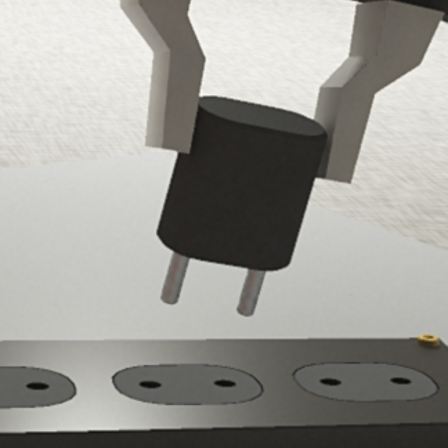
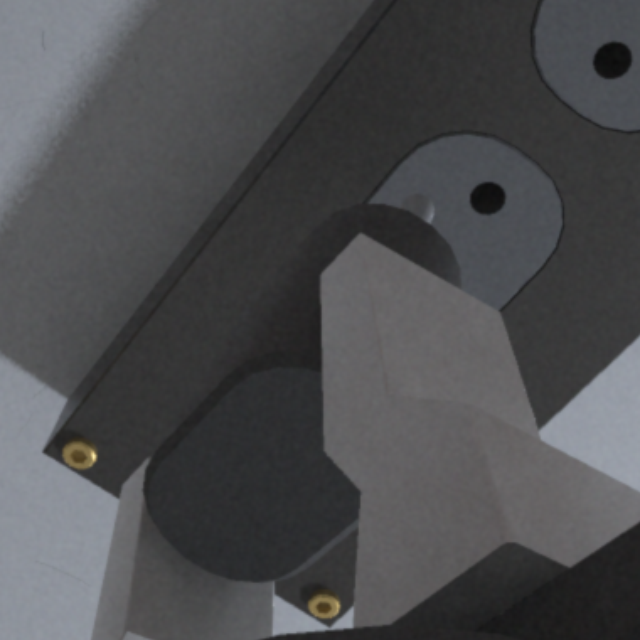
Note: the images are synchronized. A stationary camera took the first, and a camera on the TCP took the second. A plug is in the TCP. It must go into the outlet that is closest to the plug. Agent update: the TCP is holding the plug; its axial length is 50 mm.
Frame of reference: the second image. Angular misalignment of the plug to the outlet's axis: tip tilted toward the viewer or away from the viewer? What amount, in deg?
2° toward
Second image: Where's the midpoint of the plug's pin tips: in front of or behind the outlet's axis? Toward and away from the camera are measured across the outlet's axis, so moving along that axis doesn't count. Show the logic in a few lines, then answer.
The second image: tip at (374, 252), outlet at (448, 241)
The first image: tip at (206, 307), outlet at (187, 384)
Let g be the gap along the axis, d the offset away from the second image's camera, and s the offset to the right in the second image
s ≈ -11.0 mm
In the second image it looks 0.2 mm out along the axis: 0.42 g + 0.91 d + 0.07 s = 0.2
In the first image it looks 18.5 mm out along the axis: 0.94 g + 0.27 d + 0.19 s = 18.5
Solving: g = 24.9 mm, d = -10.4 mm
Answer: In front
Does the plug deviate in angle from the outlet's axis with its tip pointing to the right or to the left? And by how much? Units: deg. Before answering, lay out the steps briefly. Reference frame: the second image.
Tip at (374, 252)
30 mm back along its center line: (318, 372)
If it were straight, that would be at (371, 366)
The difference has a component of 54.6 px to the left
At about 8.86 px/mm, that's 54.6 / 8.86 = 6.2 mm
Its tail end leans asin(6.2 / 30) = 12° that way, so its tip points to the right
Answer: 12° right
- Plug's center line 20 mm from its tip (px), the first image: (228, 231)
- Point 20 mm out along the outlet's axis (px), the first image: (193, 307)
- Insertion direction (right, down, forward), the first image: [-0.10, 0.96, 0.25]
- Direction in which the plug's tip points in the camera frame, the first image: [-0.29, 0.91, 0.31]
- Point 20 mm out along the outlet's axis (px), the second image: (456, 299)
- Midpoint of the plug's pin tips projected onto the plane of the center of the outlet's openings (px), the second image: (375, 186)
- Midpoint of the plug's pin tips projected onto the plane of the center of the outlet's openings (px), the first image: (199, 404)
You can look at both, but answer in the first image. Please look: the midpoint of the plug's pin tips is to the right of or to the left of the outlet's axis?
Right
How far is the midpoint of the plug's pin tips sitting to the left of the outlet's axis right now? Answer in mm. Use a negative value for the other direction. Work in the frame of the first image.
-3.2
